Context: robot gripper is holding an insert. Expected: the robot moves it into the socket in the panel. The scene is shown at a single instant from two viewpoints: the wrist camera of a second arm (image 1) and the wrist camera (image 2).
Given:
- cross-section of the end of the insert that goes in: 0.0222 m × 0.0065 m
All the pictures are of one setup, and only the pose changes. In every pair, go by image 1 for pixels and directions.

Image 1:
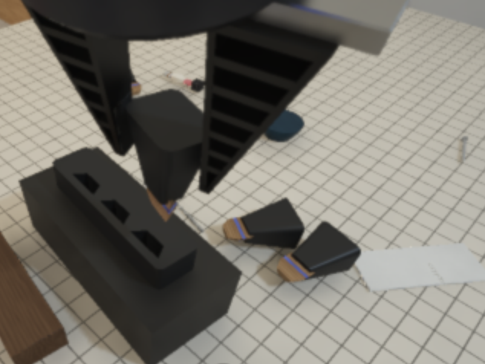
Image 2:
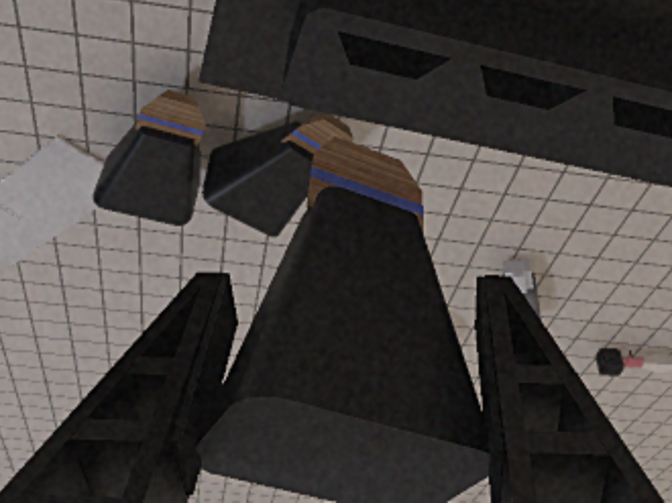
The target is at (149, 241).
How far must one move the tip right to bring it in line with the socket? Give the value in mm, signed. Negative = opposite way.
-6
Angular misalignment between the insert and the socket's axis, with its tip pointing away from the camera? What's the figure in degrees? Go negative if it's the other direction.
3

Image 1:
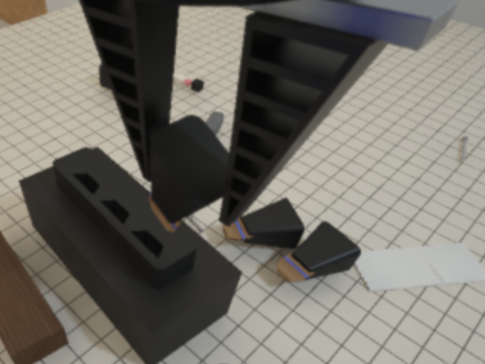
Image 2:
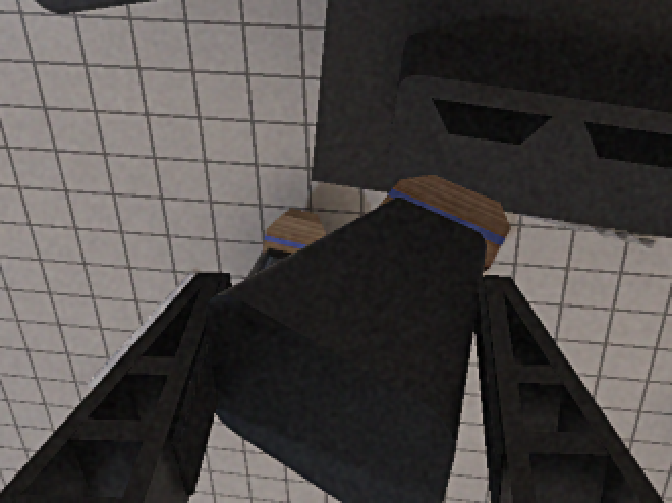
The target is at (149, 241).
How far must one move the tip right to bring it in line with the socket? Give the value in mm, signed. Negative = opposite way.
-6
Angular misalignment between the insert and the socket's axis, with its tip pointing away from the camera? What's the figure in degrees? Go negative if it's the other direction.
18

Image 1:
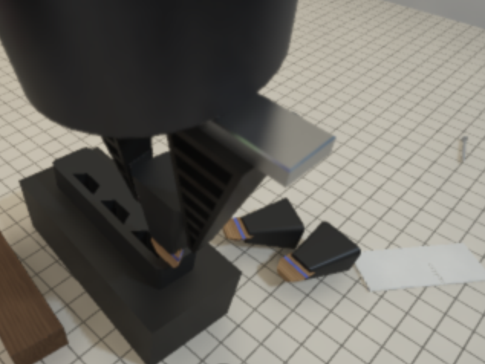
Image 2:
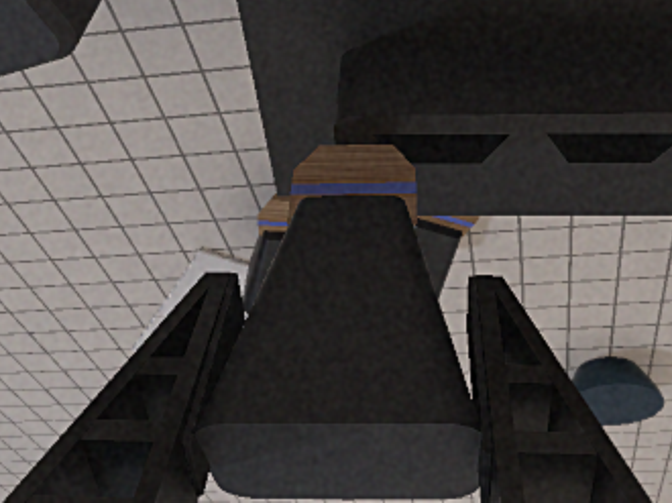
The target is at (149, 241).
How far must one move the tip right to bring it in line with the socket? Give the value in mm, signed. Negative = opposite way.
-11
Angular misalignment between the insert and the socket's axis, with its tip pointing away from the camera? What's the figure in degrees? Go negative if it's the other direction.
-1

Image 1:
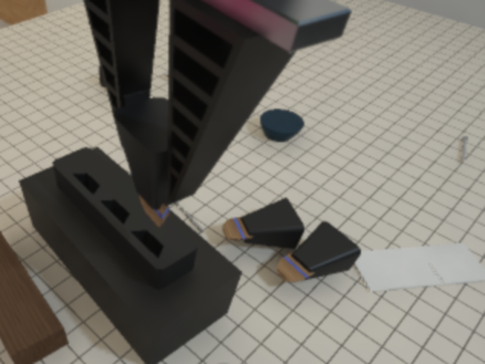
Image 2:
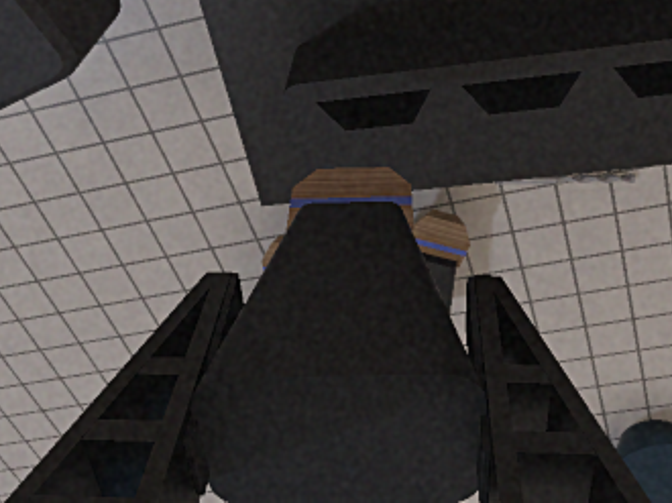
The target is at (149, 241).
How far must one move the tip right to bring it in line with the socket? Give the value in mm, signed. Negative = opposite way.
-3
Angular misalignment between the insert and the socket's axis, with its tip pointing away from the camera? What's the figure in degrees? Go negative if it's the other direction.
-1

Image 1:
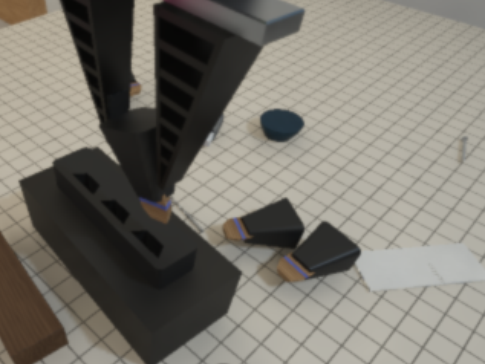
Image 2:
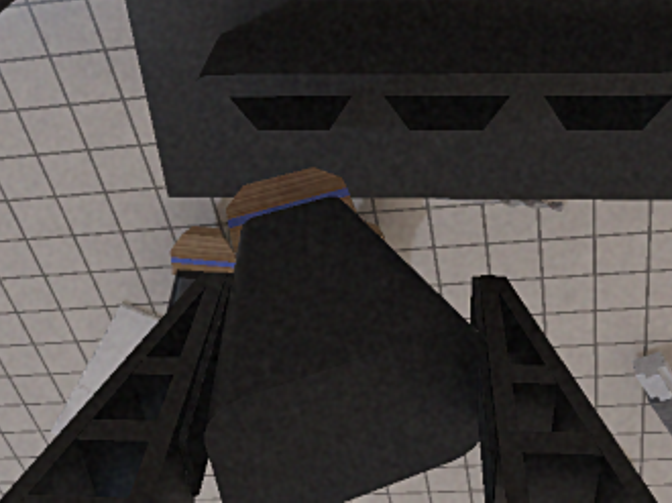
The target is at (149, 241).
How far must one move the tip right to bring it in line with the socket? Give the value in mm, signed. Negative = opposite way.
-6
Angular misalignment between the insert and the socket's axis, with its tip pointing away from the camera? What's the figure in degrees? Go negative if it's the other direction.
-15

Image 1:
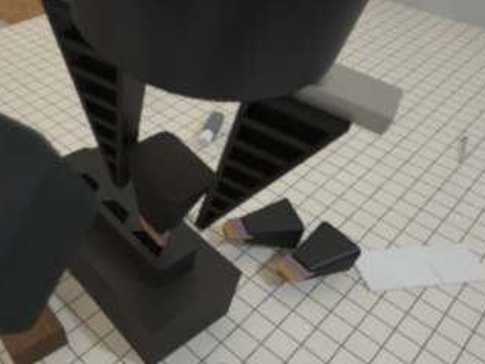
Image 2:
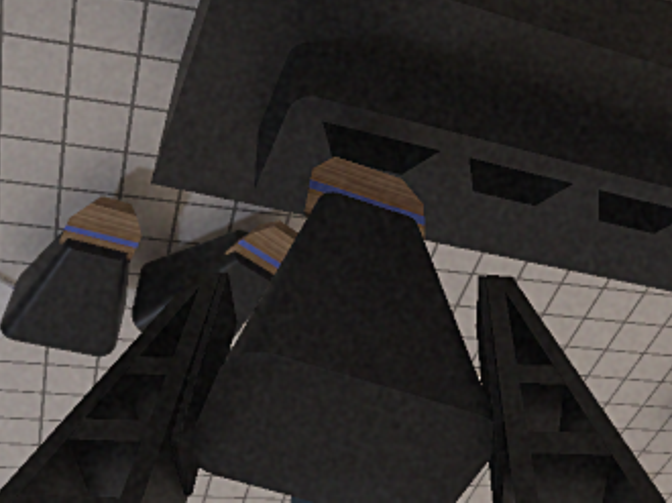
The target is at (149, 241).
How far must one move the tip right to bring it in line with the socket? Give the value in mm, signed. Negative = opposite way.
-3
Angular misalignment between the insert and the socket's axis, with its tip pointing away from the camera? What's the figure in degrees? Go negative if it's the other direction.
7
